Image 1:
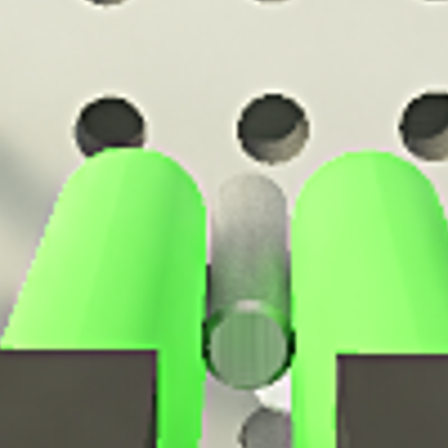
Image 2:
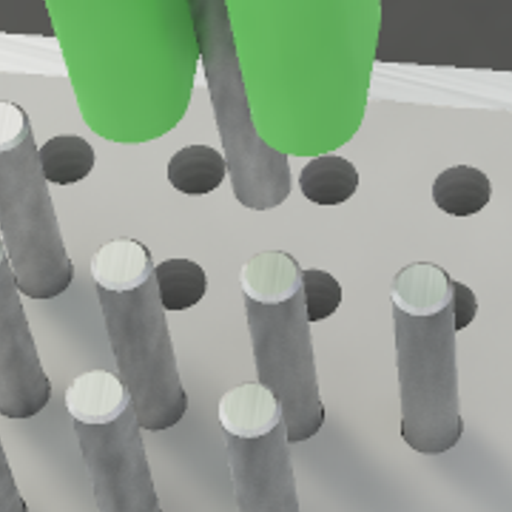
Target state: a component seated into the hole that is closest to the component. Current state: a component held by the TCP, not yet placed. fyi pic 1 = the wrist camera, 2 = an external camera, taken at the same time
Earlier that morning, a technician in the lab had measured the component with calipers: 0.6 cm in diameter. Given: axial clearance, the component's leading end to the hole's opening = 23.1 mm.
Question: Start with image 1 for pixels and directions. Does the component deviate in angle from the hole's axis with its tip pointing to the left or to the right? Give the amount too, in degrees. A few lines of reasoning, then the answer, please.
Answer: Tip at (249, 207)
30 mm back along its center line: (248, 309)
If it were straight, that would be at (266, 310)
The difference has a component of 18.0 px to the left
At about 15.16 px/mm, that's 18.0 / 15.16 = 1.2 mm
Its rear end leans asin(1.2 / 30) = 2° that way, so its tip points to the right
Answer: right, 2°
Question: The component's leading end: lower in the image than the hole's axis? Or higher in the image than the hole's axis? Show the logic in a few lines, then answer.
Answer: Tip at (249, 207), hole at (273, 129)
Gap along the axis ≈ 23.1 mm
Pushed straight in, it lands at (240, 149)
Its miss has a component of 19.6 px toward the bottom of the picture
Scale that way ≈ 10.97 px/mm
Offset = 19.6 / 10.97 = 1.8 mm
Answer: lower
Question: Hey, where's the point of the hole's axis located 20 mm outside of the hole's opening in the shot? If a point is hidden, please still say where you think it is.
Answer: (284, 176)
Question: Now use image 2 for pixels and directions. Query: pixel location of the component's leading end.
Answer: (263, 187)
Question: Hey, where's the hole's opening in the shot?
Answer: (311, 295)
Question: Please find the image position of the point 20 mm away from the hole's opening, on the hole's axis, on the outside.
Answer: (297, 192)
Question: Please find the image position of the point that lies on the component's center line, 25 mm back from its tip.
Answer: (229, 36)
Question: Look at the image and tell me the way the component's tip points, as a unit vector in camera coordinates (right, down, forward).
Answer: [0.07, 0.42, 0.90]
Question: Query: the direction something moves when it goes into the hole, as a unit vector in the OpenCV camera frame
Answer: [0.03, 0.42, 0.91]
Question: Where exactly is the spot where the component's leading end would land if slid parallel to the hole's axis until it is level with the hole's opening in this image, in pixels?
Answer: (281, 307)
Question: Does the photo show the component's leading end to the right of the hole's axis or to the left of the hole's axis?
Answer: left
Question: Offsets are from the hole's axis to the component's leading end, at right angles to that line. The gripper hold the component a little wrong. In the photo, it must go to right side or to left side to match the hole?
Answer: Right side
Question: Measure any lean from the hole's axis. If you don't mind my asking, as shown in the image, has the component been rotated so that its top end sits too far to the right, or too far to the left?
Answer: Its top end sits 2° too far to the left.
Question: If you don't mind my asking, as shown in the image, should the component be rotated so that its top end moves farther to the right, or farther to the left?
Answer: Its top end should move 2° farther to the right.
